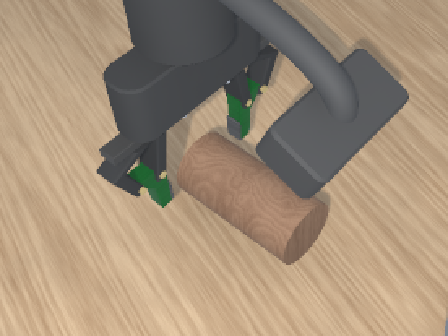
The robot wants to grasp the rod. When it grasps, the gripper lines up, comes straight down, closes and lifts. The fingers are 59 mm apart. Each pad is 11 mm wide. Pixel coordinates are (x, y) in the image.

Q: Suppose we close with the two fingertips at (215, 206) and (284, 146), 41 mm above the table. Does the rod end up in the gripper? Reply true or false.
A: false
